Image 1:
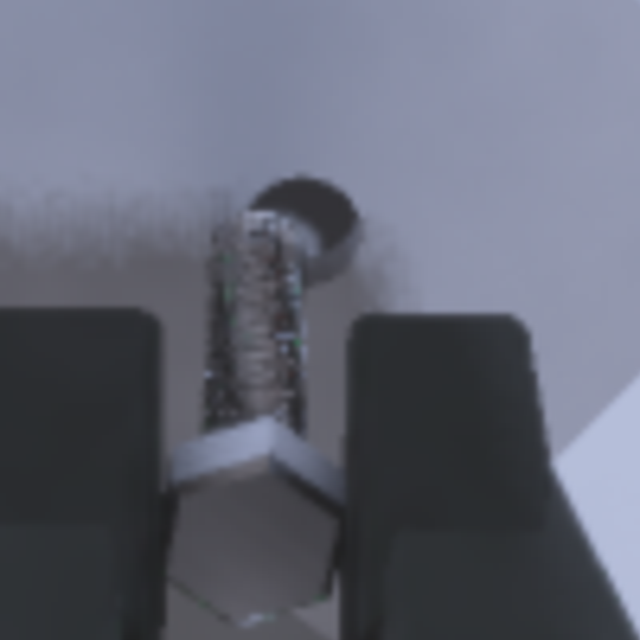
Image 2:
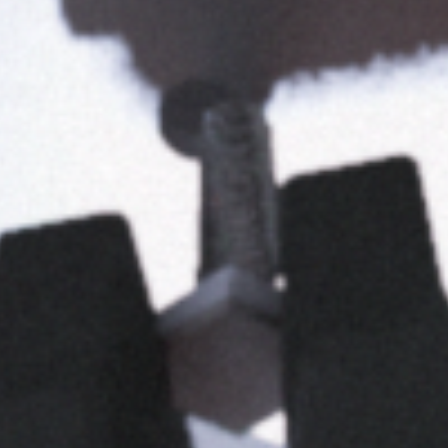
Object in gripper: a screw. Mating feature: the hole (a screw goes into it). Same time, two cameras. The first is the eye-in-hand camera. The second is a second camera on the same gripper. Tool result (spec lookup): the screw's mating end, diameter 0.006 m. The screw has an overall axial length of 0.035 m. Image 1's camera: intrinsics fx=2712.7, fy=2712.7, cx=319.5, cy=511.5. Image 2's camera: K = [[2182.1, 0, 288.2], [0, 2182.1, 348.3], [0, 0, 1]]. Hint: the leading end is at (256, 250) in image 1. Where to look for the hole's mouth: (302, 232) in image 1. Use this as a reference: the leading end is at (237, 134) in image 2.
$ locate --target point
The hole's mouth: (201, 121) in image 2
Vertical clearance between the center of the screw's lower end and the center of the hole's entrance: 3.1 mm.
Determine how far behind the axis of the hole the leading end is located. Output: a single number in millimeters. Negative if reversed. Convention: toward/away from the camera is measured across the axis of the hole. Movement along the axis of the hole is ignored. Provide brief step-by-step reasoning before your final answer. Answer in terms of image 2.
Image 2: leading end at (237, 134), hole at (201, 121)
Image 1: leading end at (256, 250), hole at (302, 232)
Let g be the gap along the axis, d the offset away from image 2's camera, and s the offset to the right in image 2
s ≈ 2.8 mm
In image 2 it looks 0.8 mm out along the axis: 0.46 g + 0.89 d - 0.02 s = 0.8
In image 1 it looks 1.0 mm out along the axis: 0.4 g - 0.87 d - 0.29 s = 1.0
Solving: g = 3.1 mm, d = -0.6 mm
Final answer: -0.6

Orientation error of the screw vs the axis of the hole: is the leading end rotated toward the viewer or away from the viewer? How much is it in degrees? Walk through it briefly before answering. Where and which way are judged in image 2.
If it were straight, the screw would be seen about 27° from end-on
It's seen about 26° from end-on
Its back end leans 27 - 26 = 1° toward the viewer, so its leading end points away from the viewer
Final answer: 1 degree away
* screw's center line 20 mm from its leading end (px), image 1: (254, 406)
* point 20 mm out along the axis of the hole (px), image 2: (195, 250)
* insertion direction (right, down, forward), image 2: [-0.01, -0.54, 0.84]
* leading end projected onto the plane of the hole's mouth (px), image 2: (238, 115)
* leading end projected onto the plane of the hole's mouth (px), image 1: (256, 230)

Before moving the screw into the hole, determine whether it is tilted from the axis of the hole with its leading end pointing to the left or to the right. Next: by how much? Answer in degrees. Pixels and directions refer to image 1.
1 degree right
